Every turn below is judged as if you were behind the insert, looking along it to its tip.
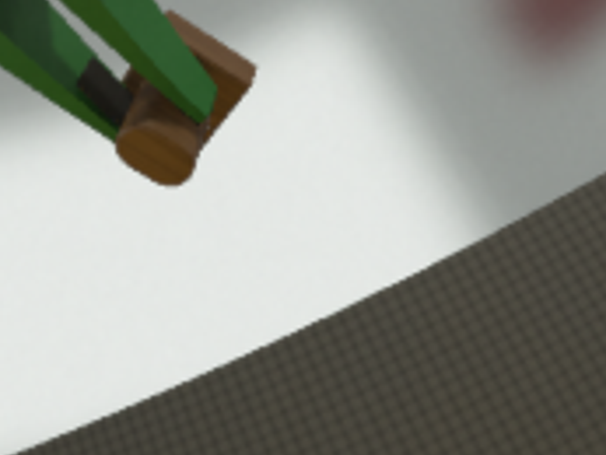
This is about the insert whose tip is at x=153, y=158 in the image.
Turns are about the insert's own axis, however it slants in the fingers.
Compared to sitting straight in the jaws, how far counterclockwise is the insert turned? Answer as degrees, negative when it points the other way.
-15
